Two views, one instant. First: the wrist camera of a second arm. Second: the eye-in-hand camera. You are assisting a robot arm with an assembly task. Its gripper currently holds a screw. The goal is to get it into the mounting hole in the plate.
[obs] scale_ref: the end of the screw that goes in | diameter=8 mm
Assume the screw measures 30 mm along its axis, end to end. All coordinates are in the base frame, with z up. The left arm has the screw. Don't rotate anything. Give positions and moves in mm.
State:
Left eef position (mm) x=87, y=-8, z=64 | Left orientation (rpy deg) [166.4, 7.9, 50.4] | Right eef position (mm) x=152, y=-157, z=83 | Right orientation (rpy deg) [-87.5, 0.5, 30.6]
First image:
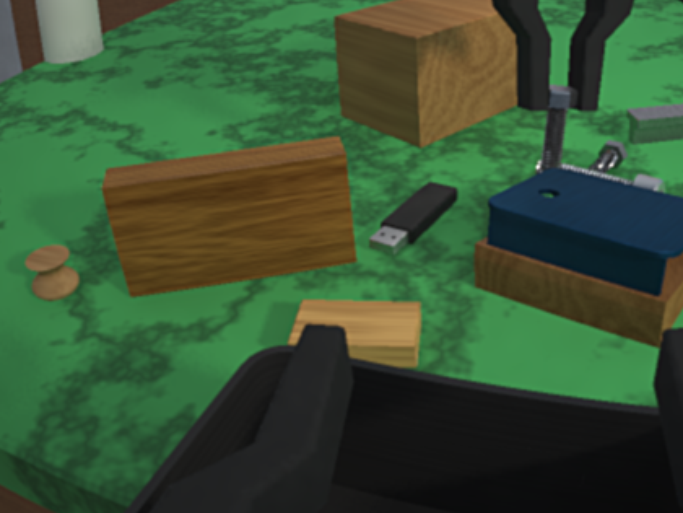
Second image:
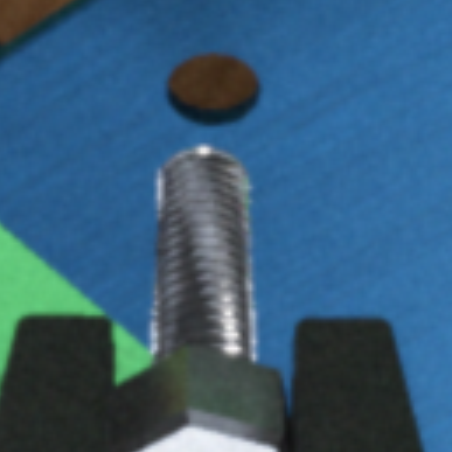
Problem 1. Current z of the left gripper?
64 mm
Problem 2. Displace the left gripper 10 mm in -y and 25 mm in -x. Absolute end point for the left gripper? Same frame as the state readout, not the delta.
x=62, y=-18, z=64
